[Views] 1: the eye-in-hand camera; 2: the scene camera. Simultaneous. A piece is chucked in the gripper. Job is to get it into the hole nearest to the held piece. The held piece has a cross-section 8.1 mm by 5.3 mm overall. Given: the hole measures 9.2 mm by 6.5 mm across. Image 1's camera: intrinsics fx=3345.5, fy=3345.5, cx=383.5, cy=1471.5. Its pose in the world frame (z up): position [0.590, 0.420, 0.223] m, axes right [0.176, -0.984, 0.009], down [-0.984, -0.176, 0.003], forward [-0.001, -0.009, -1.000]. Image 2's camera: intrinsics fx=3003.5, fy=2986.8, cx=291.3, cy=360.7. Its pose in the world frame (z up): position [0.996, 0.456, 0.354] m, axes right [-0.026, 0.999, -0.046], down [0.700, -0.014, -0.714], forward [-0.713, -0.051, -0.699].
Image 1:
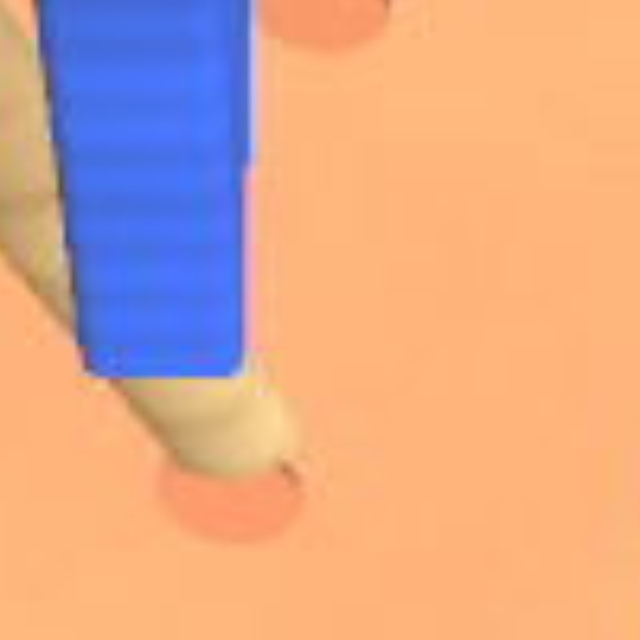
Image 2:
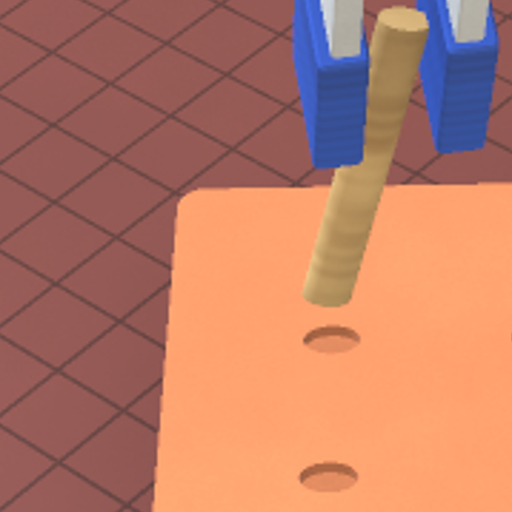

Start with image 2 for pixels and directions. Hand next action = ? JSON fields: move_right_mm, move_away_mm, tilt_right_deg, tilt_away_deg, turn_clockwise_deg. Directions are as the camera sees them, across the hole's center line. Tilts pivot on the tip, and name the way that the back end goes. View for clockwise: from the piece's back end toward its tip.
{"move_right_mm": 0.5, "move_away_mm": 0.4, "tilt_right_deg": -14, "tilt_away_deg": 1, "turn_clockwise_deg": 10}

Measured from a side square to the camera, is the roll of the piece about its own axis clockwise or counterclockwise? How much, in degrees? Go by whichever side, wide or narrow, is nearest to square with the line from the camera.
Counterclockwise, 20 deg

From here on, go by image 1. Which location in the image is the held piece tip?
[232, 434]

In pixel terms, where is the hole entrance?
[229, 492]

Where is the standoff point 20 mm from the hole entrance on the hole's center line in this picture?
[215, 387]

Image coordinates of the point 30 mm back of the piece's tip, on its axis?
[70, 226]

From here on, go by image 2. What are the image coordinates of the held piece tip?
[326, 295]

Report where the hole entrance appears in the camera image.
[332, 339]

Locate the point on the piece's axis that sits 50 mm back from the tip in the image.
[394, 56]

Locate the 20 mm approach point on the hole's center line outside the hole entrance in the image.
[327, 248]

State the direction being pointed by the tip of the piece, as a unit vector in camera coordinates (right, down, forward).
[-0.19, 0.69, 0.69]

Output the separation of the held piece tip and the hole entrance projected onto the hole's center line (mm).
10.3 mm

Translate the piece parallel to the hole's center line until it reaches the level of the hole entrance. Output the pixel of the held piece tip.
[329, 341]

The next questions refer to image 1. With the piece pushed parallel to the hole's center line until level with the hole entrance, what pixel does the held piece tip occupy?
[238, 486]

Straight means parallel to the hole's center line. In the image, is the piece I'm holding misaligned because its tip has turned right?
Yes
